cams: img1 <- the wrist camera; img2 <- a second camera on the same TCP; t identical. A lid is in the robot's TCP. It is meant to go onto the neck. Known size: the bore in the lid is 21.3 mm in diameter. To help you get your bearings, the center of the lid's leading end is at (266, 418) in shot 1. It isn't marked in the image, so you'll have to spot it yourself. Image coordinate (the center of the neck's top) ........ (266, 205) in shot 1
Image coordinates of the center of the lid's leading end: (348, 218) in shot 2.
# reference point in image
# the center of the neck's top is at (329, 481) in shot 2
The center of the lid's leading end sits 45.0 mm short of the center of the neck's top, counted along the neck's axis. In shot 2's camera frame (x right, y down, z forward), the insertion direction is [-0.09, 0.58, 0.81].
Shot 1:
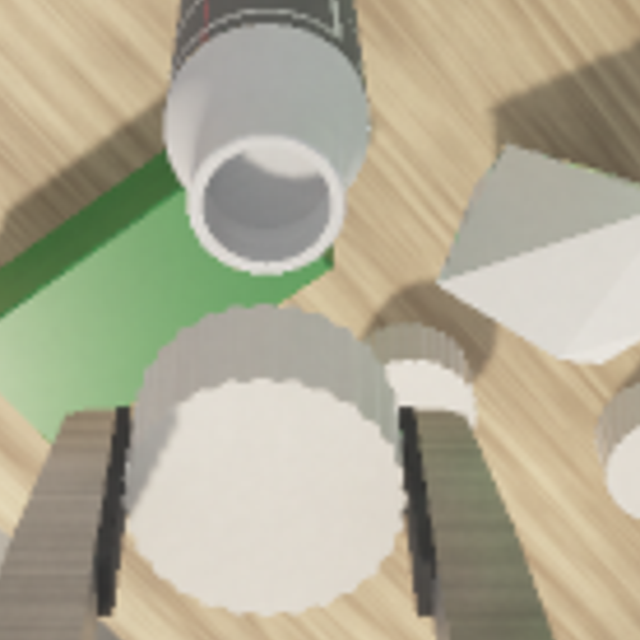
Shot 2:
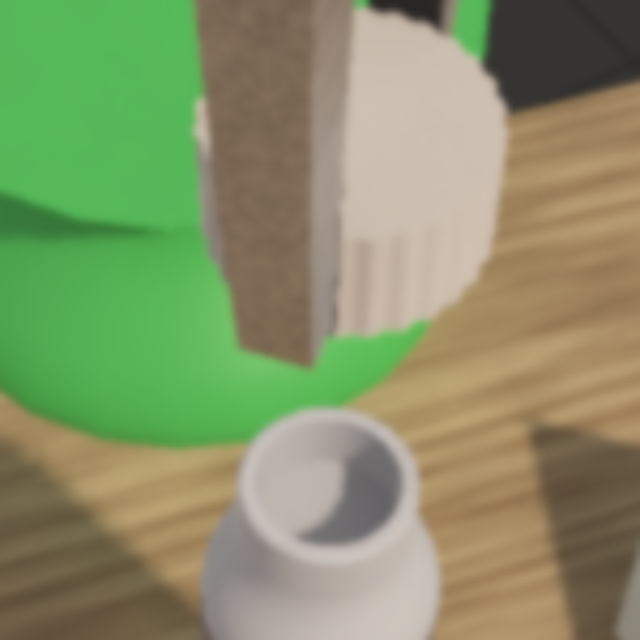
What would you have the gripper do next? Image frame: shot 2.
It's lined up and straight, so guide it straight on.
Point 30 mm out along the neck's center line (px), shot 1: (266, 338)
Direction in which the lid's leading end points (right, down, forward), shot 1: [0.01, -0.38, 0.93]
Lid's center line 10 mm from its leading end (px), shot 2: (350, 144)
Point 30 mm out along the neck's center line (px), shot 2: (342, 318)
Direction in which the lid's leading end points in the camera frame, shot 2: [-0.06, 0.58, 0.81]
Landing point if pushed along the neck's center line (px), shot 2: (327, 480)
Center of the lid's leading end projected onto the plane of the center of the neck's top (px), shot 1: (267, 204)

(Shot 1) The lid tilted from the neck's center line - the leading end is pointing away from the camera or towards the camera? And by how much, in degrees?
1° away
